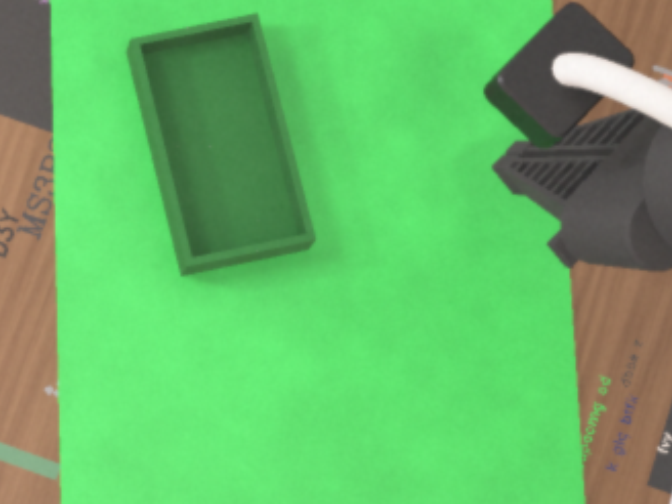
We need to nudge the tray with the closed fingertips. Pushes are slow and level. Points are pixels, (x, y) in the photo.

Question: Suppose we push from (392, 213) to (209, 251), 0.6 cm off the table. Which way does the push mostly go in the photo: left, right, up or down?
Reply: left

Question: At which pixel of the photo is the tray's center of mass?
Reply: (218, 146)

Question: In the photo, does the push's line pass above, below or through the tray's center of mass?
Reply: Below it

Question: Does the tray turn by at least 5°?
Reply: Yes
